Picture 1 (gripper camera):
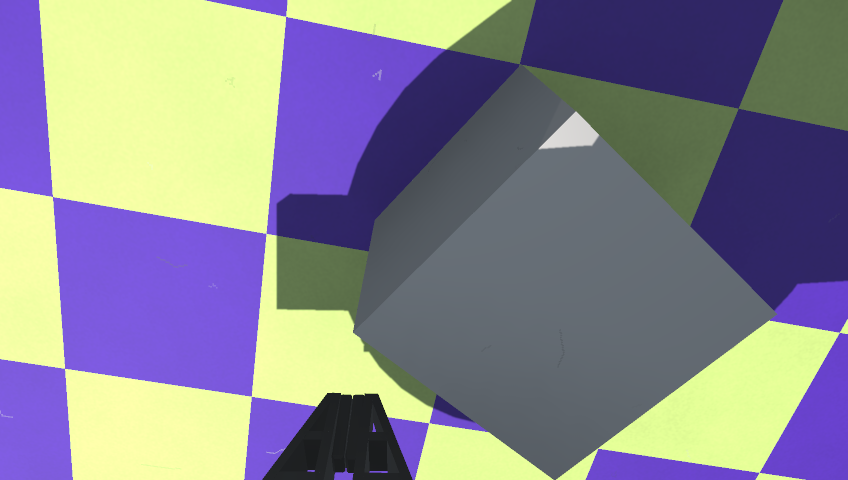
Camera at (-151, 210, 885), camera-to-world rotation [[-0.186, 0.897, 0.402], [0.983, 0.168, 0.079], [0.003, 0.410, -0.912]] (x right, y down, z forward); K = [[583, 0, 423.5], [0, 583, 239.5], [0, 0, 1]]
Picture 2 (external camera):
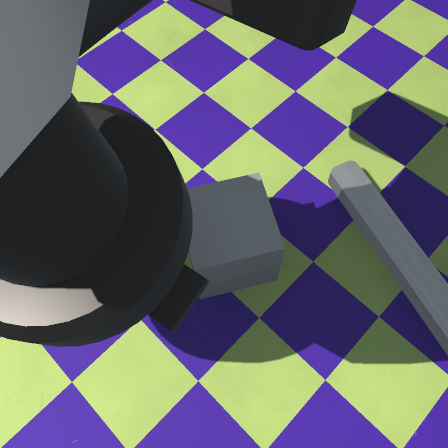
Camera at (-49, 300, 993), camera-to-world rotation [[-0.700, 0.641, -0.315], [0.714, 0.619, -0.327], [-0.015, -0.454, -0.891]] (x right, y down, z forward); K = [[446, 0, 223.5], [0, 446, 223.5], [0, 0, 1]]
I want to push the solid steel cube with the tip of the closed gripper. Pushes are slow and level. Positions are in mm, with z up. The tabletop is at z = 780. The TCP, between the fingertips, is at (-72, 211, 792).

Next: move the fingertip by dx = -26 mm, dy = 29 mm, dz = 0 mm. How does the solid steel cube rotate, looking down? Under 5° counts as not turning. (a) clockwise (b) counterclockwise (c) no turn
b

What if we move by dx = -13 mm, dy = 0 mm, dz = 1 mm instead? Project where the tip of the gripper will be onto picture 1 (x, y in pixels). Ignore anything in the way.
(361, 354)
